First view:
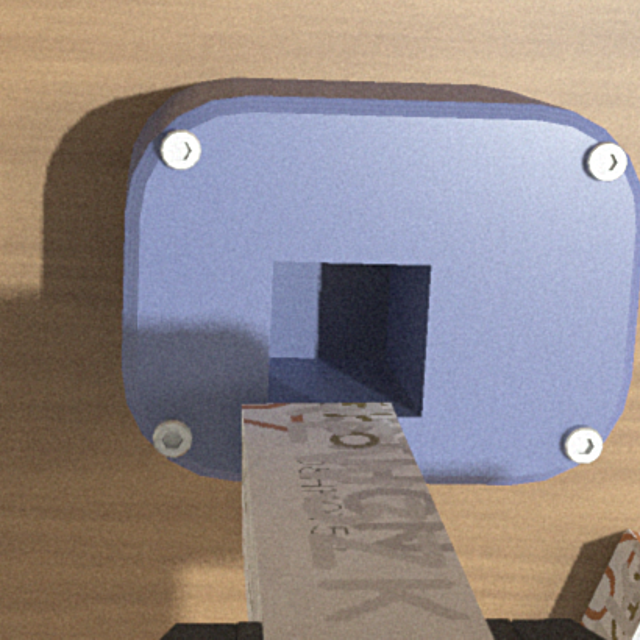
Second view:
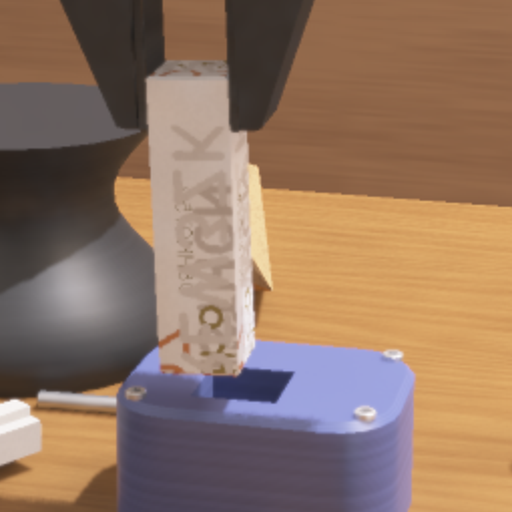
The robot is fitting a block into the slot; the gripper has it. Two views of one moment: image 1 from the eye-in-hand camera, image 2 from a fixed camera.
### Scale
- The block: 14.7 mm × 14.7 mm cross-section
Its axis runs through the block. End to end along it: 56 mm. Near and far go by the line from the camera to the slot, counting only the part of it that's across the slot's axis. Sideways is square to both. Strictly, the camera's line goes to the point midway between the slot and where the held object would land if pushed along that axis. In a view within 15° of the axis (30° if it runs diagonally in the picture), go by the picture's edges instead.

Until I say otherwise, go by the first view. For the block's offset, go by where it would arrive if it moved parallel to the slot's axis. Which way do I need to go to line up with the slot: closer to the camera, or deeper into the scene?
Closer to the camera.

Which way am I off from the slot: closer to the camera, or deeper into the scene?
Deeper into the scene.

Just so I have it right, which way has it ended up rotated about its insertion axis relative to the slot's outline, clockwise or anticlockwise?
Anticlockwise

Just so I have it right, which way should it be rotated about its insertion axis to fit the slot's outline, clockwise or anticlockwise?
Clockwise

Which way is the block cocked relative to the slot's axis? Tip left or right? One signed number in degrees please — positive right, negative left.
2.2

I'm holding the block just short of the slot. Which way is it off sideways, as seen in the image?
Left.

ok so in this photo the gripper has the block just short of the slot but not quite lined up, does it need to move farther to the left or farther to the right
farther to the right
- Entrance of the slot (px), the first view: x=348, y=340
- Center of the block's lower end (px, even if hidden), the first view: x=315, y=472
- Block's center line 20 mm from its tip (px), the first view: x=334, y=555
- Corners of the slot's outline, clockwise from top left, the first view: x=273, y=261, x=431, y=264, x=422, y=417, x=266, y=415
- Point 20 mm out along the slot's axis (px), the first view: x=380, y=397
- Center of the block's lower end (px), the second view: x=208, y=361
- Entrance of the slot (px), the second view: x=243, y=383
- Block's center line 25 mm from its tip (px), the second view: x=202, y=232
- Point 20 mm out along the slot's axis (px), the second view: x=244, y=284
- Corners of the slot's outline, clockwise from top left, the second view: x=213, y=364, x=295, y=372, x=276, y=403, x=190, y=395
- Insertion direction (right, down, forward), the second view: [-0.02, 0.98, 0.22]
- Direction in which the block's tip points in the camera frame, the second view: [0.02, 0.98, 0.22]
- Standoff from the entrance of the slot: 8.4 mm
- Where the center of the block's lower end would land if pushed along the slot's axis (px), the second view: x=208, y=404
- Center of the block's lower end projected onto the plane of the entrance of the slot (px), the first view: x=305, y=444
